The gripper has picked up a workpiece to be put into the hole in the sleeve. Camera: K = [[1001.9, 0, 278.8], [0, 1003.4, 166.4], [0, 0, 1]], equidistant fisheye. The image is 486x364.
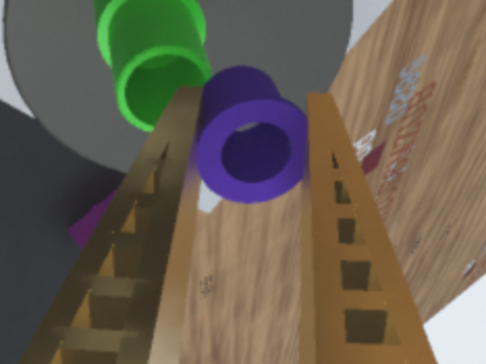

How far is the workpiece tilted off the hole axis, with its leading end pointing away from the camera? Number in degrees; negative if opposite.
0
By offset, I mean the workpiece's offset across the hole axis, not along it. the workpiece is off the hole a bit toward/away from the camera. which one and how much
away, 3 mm
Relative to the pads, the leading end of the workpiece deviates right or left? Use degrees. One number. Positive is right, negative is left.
-13
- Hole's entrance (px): [165, 91]
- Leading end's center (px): [238, 103]
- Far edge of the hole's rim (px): [177, 125]
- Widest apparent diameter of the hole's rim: 83 px
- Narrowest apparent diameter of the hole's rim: 72 px
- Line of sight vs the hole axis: 29°
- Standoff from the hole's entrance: 6 mm
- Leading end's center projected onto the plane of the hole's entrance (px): [232, 86]
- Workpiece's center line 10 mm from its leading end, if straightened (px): [248, 131]
